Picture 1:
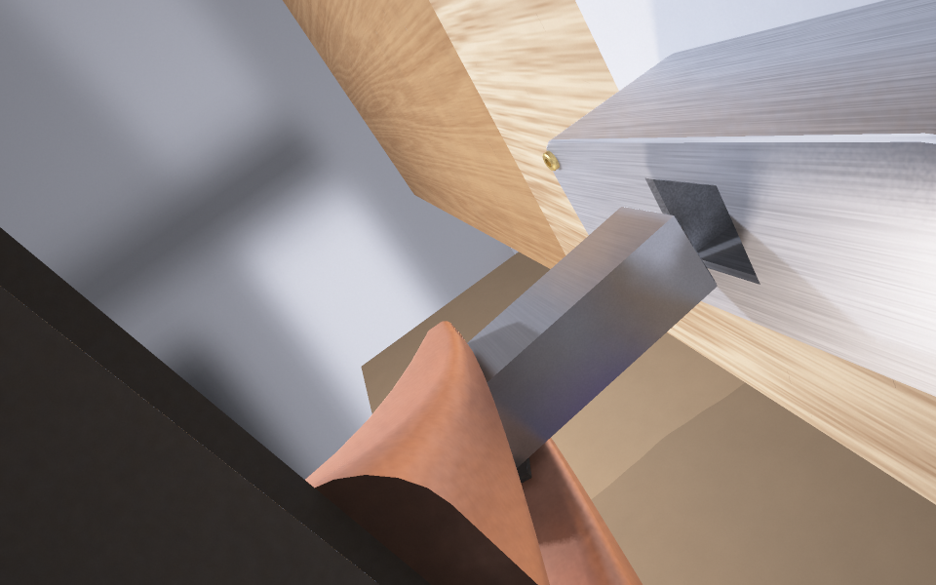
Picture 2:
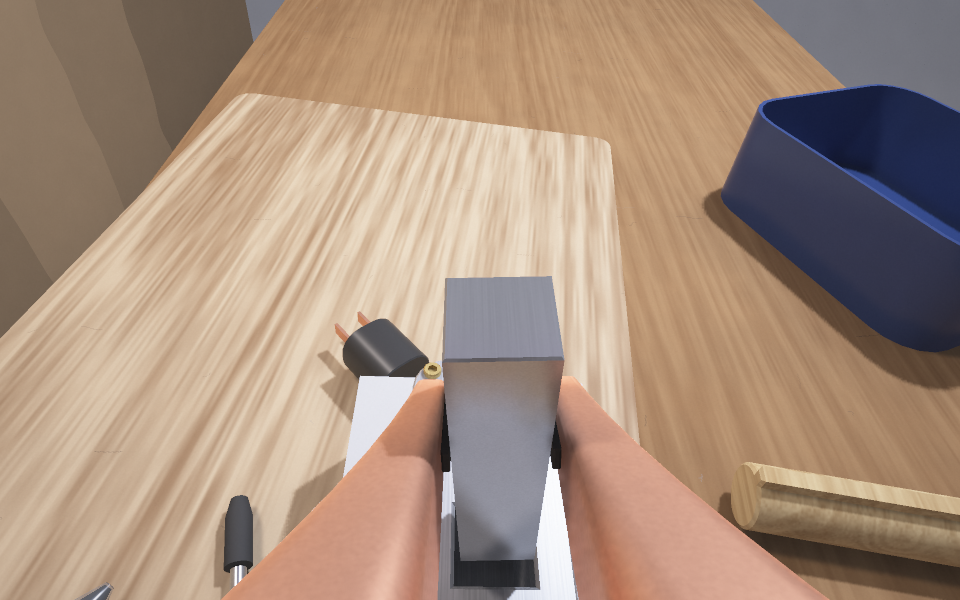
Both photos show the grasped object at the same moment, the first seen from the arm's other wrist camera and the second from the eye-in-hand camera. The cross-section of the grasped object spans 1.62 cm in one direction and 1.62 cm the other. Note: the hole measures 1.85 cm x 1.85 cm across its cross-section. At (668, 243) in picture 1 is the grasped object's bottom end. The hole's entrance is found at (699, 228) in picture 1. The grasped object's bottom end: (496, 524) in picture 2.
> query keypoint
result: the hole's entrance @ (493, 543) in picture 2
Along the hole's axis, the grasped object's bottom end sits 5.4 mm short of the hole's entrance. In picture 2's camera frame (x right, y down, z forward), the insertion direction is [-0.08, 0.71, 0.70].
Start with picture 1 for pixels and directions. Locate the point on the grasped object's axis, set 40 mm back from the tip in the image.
(505, 389)
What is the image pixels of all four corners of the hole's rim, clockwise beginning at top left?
(649, 181), (714, 189), (755, 279), (687, 258)
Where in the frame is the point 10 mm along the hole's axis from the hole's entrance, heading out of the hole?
(655, 260)
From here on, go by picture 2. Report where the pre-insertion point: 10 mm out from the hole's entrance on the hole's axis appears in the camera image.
(498, 525)
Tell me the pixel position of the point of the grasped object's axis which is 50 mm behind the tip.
(498, 400)
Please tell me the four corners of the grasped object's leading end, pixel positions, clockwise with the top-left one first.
(461, 491), (528, 490), (534, 560), (460, 561)
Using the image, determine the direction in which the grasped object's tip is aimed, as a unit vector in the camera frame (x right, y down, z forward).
[0.01, 0.70, 0.72]
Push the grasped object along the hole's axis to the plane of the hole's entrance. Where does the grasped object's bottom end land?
(493, 534)
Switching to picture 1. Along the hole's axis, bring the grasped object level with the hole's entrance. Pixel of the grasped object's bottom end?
(691, 226)
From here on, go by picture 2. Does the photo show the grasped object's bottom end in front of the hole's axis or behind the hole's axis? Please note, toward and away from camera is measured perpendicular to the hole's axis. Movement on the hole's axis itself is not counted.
behind
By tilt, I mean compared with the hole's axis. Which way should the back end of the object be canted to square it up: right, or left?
It should be canted right.
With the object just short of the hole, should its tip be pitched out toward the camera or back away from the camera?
Out toward the camera
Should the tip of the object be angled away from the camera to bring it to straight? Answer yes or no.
no
